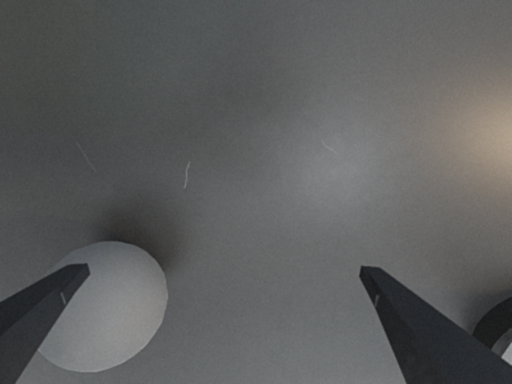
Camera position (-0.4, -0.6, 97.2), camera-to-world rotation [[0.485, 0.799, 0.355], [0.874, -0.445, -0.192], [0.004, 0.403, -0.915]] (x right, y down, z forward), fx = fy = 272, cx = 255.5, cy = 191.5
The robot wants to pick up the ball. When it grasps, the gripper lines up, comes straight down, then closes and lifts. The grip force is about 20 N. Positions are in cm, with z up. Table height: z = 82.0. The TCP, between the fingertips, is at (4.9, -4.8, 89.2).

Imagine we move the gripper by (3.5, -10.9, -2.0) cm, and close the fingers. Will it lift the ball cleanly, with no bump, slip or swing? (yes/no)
no

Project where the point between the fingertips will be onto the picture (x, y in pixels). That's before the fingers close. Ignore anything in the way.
(94, 366)

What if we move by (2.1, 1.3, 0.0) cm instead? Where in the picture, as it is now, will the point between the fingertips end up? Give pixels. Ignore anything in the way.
(281, 294)

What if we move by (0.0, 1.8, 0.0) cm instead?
(268, 249)

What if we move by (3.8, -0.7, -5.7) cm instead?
(256, 255)

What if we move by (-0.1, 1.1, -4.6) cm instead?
(251, 199)
